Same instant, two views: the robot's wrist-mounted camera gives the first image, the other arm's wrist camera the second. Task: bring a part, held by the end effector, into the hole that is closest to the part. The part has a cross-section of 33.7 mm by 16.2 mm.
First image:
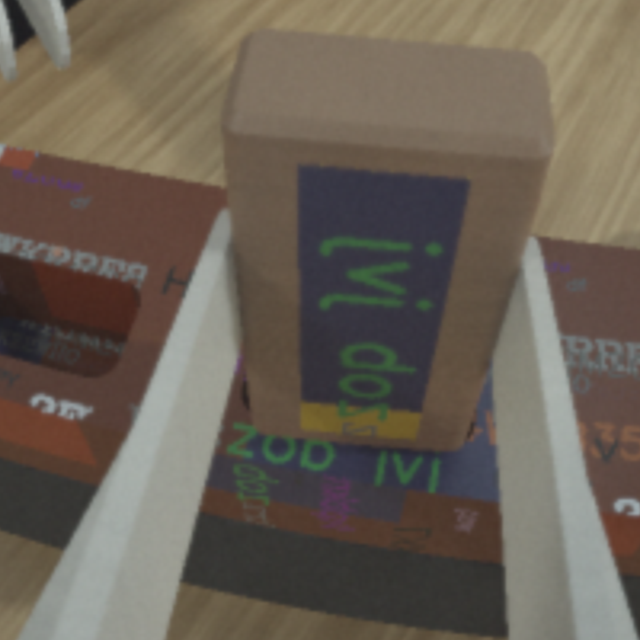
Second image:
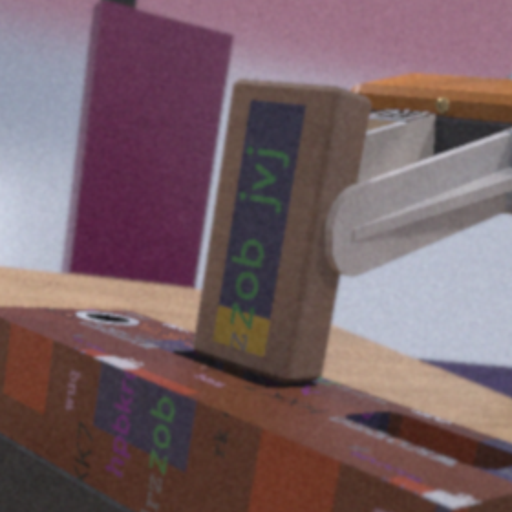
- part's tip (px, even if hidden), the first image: (361, 403)
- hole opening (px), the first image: (363, 379)
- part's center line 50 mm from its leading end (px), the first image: (380, 209)
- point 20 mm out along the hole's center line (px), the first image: (369, 314)
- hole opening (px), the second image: (243, 367)
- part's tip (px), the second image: (255, 366)
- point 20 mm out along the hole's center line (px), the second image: (256, 291)
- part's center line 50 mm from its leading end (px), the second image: (287, 172)
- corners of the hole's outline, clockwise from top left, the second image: (164, 350), (223, 350), (325, 386), (266, 389)
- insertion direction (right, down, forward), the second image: [-0.17, 0.97, 0.19]
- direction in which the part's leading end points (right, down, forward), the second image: [-0.17, 0.97, 0.19]
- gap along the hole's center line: 0.1 mm
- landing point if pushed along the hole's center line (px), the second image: (255, 367)
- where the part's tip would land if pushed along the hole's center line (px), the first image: (360, 404)
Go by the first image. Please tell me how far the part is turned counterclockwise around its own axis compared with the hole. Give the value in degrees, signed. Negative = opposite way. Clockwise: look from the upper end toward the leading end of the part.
5.0
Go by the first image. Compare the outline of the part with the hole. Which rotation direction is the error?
Counterclockwise
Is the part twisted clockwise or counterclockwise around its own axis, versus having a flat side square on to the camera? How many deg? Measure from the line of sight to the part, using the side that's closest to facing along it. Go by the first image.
counterclockwise, 0.4°
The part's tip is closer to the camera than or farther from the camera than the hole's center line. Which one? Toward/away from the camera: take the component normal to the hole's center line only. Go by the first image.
closer
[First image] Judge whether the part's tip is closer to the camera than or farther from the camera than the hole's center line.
closer
